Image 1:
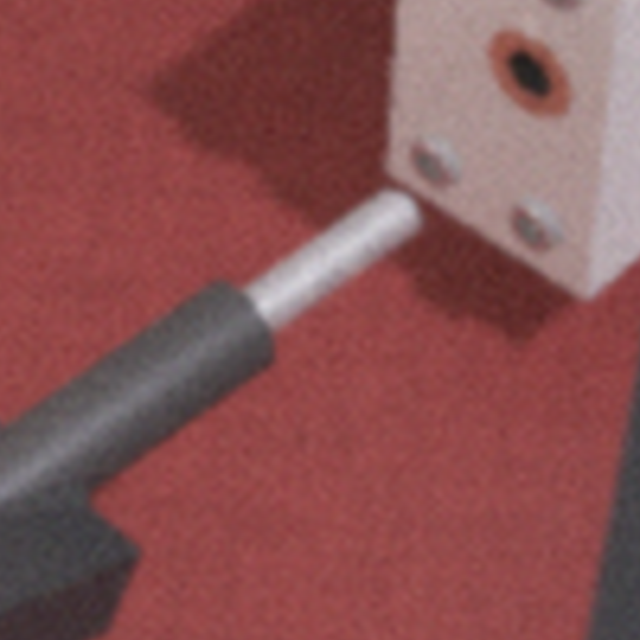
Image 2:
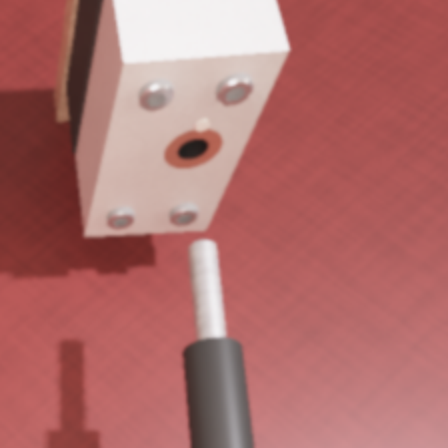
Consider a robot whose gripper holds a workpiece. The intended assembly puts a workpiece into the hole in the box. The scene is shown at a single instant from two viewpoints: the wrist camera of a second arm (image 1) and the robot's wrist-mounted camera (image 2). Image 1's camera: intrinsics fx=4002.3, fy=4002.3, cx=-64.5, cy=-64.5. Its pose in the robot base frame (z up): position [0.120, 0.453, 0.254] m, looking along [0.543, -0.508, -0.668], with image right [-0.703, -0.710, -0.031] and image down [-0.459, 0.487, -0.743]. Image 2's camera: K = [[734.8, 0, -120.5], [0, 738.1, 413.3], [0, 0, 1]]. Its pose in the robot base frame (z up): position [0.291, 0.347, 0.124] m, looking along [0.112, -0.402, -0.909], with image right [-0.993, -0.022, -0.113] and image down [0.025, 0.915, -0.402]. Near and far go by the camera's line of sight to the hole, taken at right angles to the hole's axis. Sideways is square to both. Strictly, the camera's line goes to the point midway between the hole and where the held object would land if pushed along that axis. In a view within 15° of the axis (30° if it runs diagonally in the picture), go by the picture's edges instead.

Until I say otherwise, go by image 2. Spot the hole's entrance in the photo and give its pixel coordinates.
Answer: (192, 149)

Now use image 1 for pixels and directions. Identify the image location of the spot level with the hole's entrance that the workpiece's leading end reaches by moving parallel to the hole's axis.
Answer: (527, 110)

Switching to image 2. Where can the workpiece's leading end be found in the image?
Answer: (201, 245)

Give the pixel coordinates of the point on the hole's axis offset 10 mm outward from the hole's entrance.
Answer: (202, 200)

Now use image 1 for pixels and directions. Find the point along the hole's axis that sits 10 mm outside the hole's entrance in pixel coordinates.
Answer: (448, 137)

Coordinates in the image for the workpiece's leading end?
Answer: (405, 208)

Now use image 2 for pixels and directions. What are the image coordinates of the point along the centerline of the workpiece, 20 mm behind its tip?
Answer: (213, 363)

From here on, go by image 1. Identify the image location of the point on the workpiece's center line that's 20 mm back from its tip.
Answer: (221, 338)

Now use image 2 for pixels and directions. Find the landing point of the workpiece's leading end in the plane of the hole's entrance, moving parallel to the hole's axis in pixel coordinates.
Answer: (186, 167)

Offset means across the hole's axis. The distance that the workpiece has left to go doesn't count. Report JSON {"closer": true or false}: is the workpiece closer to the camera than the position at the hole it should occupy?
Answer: {"closer": false}

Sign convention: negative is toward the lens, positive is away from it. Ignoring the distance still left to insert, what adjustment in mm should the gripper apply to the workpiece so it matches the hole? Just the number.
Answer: -3.8

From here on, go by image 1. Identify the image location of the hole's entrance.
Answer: (529, 73)
